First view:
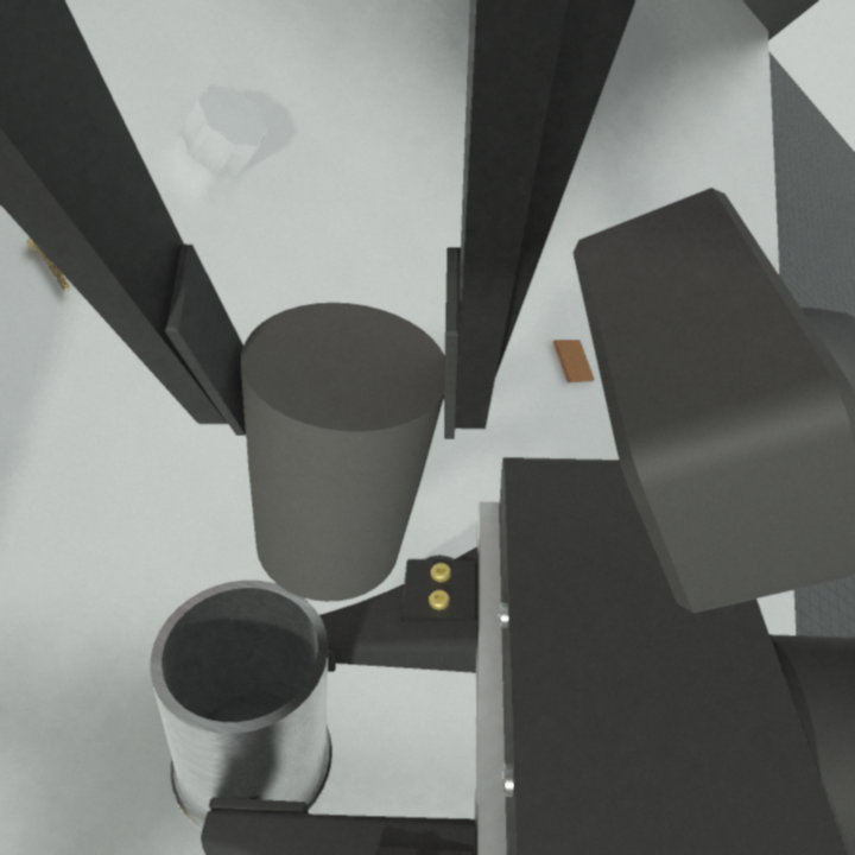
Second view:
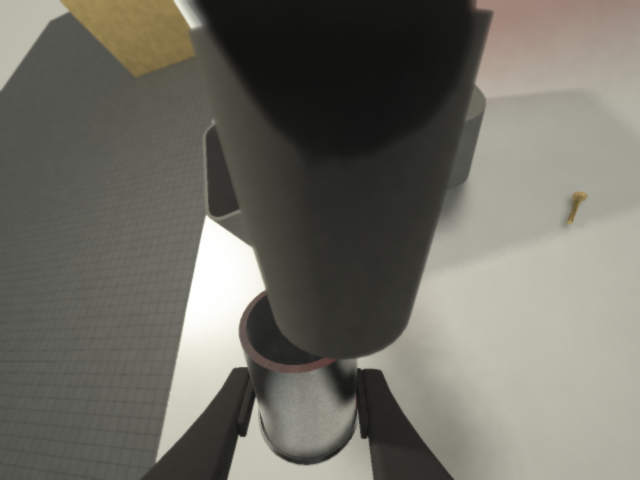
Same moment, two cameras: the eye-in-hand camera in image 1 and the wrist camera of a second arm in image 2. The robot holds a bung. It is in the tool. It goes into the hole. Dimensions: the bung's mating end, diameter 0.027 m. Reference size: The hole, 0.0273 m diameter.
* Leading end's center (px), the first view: [328, 541]
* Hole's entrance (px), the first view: [241, 650]
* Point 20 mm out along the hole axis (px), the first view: [233, 582]
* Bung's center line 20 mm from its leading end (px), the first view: [337, 460]
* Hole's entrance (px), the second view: [299, 317]
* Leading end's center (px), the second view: [340, 296]
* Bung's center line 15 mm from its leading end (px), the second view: [339, 226]
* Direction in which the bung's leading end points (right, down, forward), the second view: [0.05, 0.83, 0.56]
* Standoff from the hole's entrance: 20.5 mm
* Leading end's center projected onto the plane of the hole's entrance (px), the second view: [341, 365]
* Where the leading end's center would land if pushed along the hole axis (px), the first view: [327, 610]
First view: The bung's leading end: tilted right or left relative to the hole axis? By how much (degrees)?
3° left
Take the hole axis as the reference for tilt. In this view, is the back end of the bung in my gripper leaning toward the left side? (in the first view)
No
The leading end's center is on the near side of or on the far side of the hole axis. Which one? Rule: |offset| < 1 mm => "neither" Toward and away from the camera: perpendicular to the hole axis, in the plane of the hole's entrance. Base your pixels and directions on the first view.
Far side
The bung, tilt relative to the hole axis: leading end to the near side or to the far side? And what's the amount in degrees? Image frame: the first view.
1° to the far side
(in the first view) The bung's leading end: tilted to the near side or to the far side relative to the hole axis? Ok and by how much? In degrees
1° to the far side
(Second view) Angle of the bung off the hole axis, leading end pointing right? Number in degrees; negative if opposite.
1
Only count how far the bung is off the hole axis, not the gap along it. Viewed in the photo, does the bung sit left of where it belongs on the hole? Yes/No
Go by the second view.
No
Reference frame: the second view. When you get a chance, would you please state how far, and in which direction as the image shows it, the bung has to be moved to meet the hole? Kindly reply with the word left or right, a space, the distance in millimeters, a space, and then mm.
left 9.1 mm
